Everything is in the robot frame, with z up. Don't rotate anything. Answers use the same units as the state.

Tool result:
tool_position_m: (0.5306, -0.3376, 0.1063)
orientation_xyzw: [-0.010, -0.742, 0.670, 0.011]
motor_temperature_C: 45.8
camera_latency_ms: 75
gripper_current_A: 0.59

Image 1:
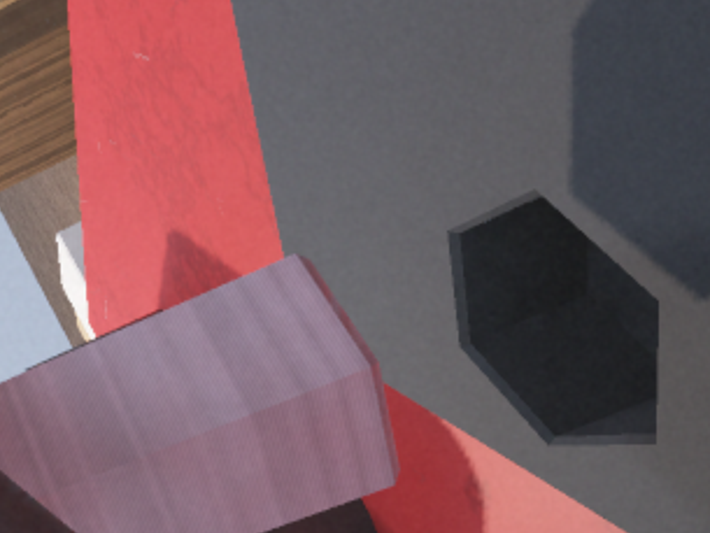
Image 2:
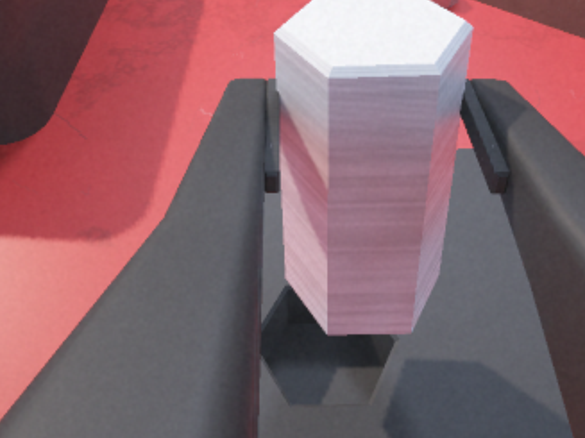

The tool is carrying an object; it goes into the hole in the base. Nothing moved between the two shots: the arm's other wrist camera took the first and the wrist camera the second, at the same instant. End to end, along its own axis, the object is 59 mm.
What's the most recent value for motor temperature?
45.8 C
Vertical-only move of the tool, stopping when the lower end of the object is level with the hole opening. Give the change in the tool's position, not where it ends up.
(0.0000, 0.0000, -0.0228)
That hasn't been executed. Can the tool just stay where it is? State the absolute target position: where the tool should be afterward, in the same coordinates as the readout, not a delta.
(0.5306, -0.3376, 0.1063)
